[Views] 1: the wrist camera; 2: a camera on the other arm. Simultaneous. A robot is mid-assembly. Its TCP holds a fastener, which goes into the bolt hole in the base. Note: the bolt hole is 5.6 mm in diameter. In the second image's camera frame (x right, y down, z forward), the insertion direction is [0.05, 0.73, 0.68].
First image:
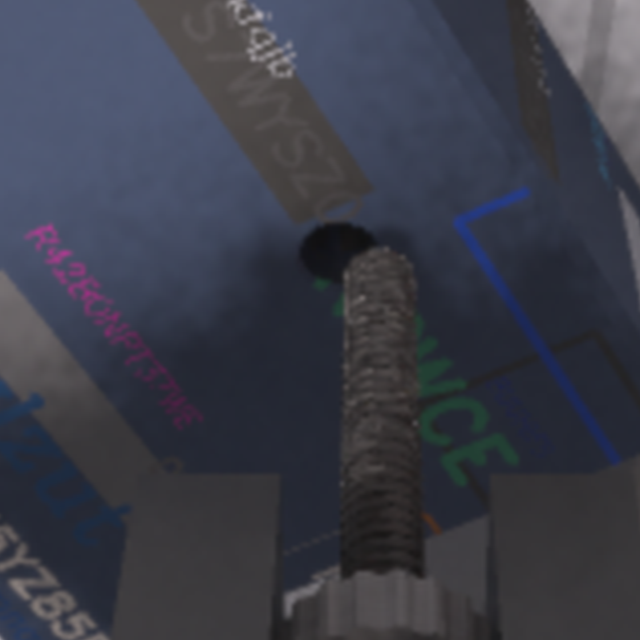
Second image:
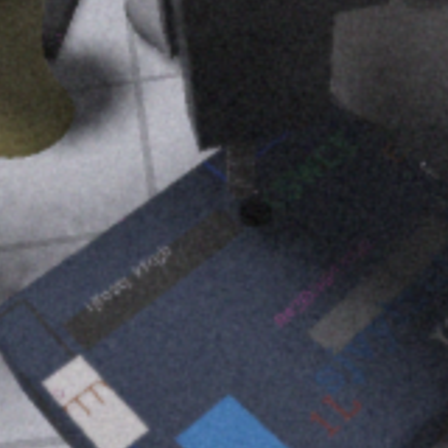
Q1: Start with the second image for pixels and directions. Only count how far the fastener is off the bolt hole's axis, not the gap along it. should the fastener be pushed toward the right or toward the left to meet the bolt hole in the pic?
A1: toward the right

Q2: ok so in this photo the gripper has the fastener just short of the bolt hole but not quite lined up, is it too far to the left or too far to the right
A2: too far to the left

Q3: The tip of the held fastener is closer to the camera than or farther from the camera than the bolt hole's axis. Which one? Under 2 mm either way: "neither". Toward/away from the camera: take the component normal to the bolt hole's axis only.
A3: Farther

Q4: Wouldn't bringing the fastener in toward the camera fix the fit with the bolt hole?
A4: Yes
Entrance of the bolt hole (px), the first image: (338, 256)
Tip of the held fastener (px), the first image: (379, 274)
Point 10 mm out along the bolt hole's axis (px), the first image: (335, 355)
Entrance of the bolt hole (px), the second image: (255, 212)
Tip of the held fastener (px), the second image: (242, 188)
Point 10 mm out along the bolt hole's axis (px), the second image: (254, 174)
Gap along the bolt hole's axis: 3.6 mm
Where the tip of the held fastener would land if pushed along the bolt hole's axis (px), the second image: (243, 201)
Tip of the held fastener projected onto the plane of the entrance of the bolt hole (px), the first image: (379, 241)

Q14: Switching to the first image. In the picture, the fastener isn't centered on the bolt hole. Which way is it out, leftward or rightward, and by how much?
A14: Rightward, 2.9 mm

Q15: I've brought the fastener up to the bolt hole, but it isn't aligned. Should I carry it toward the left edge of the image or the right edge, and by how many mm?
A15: The left edge, 2.9 mm
